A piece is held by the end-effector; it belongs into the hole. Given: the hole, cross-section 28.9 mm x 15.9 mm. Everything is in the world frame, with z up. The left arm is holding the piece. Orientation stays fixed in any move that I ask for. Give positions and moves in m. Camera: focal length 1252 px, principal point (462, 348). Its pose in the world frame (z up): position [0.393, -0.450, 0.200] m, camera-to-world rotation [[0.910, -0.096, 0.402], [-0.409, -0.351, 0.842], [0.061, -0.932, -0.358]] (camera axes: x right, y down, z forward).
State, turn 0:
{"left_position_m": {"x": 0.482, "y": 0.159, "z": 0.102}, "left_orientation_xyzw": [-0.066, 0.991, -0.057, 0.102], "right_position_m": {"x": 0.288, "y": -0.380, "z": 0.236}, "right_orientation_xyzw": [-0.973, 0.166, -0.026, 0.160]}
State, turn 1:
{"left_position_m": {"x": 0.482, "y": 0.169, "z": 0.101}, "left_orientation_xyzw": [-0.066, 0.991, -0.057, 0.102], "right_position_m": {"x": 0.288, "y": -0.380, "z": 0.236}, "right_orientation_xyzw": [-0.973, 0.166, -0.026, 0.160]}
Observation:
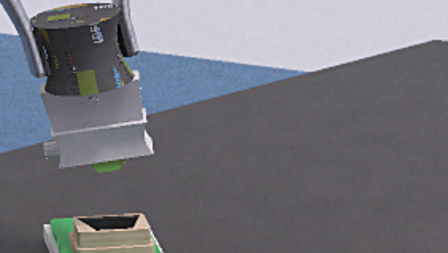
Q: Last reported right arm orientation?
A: [-0.973, 0.166, -0.026, 0.160]
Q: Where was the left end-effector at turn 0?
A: {"x": 0.482, "y": 0.159, "z": 0.102}
